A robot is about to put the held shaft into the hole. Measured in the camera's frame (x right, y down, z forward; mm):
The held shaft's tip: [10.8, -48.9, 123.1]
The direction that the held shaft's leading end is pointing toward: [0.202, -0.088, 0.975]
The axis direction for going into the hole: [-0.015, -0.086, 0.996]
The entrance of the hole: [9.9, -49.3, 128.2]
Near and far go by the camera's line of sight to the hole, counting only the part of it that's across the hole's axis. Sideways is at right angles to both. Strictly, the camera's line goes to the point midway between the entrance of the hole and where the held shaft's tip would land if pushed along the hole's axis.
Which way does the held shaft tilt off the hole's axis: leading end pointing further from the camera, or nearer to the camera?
further
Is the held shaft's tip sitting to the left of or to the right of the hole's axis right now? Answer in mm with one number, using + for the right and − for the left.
0.8
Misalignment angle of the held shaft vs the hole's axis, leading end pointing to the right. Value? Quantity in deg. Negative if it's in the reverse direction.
12
